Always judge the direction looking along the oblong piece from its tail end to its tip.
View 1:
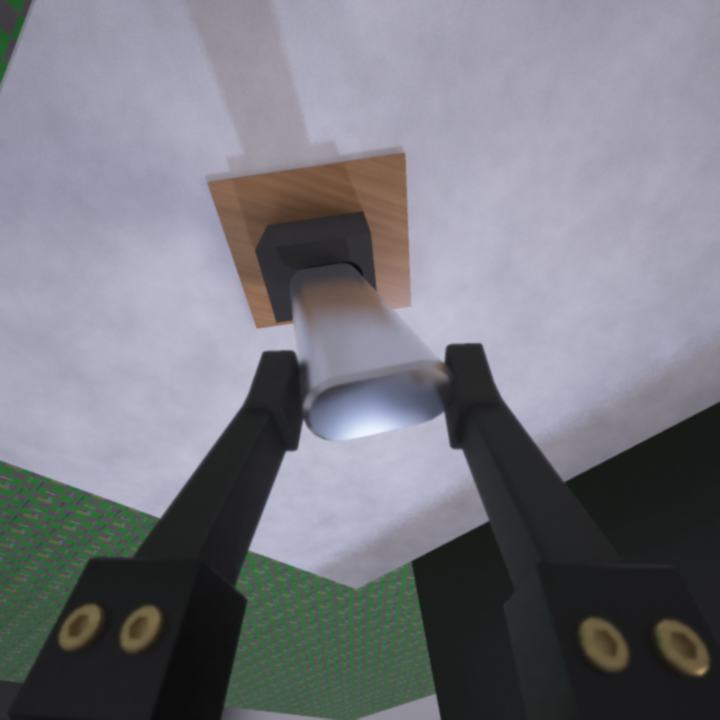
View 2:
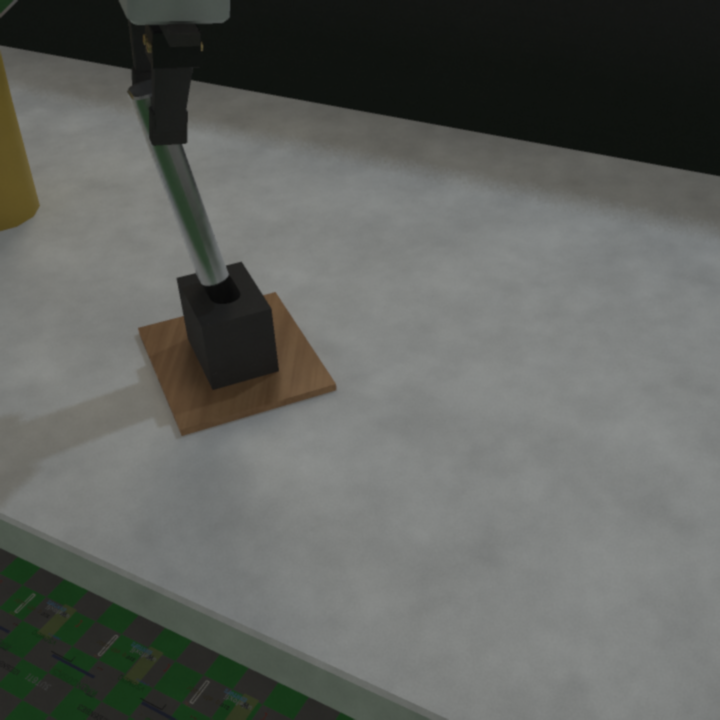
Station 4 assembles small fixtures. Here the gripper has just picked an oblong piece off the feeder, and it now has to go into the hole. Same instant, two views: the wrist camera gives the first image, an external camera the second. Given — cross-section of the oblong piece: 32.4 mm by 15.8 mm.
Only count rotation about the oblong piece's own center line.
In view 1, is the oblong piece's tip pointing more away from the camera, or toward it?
Away
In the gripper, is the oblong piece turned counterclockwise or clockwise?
Counterclockwise
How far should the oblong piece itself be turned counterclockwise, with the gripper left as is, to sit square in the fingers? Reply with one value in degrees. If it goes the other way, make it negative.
-2
